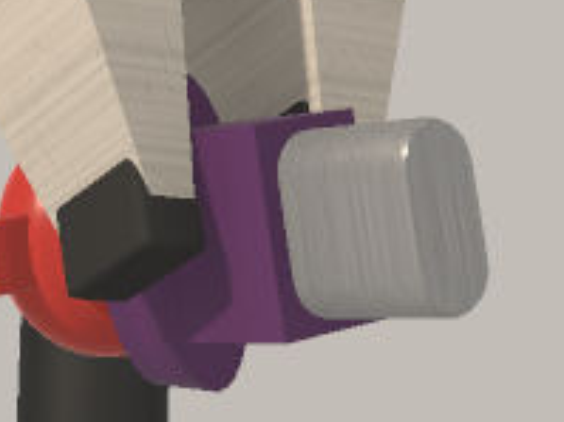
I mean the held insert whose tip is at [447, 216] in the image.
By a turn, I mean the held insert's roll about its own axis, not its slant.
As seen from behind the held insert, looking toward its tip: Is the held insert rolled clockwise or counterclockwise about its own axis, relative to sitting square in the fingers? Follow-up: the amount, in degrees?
13.4 deg clockwise
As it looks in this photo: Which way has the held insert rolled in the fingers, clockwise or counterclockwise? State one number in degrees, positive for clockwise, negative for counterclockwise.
-13.4
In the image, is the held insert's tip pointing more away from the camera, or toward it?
toward
